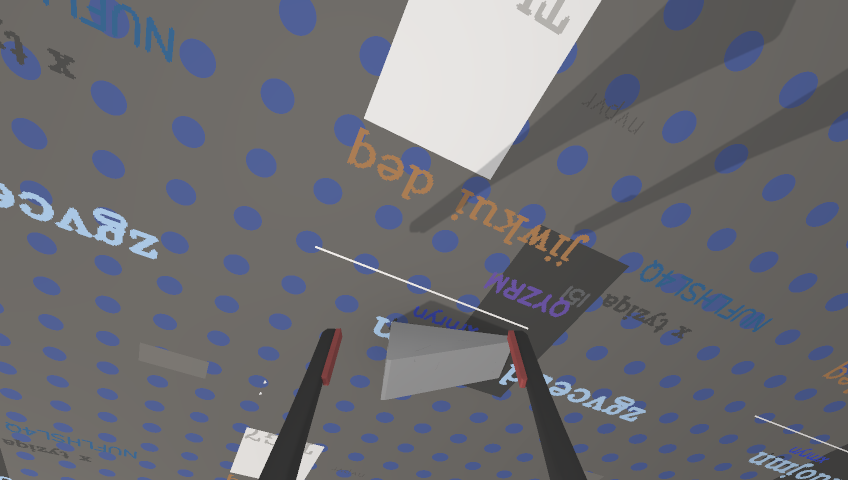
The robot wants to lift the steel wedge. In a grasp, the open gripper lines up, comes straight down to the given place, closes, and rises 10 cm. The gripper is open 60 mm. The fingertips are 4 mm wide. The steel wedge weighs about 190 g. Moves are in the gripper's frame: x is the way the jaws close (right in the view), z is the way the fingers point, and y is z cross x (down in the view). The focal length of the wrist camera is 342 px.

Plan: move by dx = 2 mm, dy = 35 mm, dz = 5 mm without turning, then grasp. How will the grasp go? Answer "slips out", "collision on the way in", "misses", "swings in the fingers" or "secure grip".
misses

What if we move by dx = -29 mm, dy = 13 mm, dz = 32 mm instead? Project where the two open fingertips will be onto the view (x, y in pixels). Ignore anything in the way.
(298, 299) and (427, 300)

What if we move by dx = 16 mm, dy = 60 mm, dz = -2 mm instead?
(392, 432) and (527, 433)

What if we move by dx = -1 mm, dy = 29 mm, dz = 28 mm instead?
(359, 331) and (485, 333)

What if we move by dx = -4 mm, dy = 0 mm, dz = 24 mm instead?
(345, 289) and (487, 291)

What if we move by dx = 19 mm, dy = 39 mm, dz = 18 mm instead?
(400, 362) and (529, 363)
